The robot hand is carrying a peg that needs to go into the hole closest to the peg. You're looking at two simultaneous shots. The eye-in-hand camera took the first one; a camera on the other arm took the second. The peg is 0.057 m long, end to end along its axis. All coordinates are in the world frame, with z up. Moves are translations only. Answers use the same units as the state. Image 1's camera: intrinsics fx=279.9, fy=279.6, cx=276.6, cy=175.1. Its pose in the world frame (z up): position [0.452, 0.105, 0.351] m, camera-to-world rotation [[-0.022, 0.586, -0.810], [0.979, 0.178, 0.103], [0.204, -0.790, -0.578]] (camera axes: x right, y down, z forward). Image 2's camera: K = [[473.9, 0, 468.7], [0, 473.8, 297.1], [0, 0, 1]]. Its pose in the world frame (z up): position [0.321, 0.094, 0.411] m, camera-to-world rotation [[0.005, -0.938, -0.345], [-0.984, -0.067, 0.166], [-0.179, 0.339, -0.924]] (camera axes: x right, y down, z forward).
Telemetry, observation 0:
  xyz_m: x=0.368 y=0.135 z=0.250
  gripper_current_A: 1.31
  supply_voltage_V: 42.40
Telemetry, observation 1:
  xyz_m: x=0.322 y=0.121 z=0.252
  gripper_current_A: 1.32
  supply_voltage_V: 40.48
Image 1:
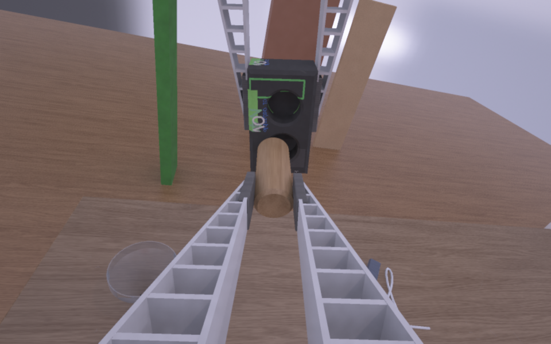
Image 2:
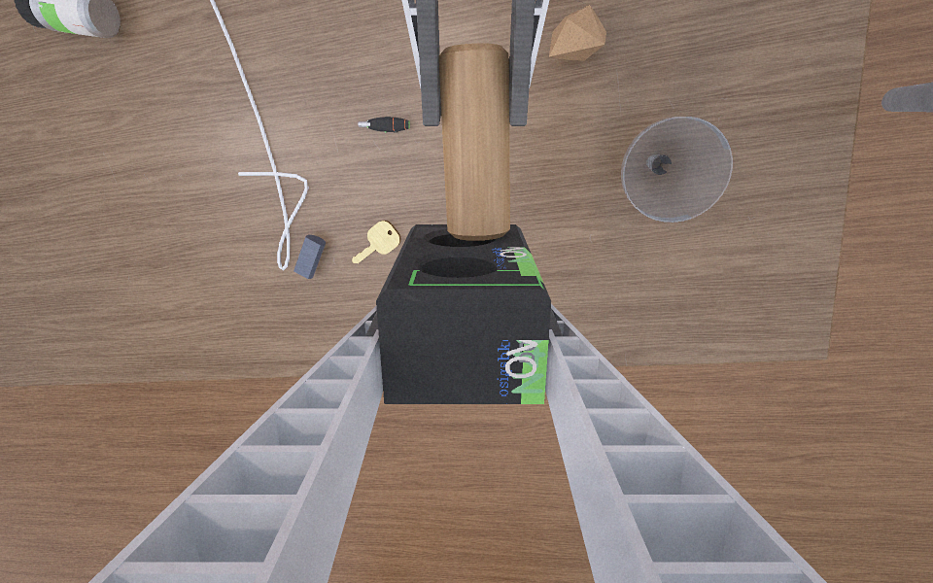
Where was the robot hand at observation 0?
x=0.368 y=0.135 z=0.250
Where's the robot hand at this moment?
x=0.322 y=0.121 z=0.252
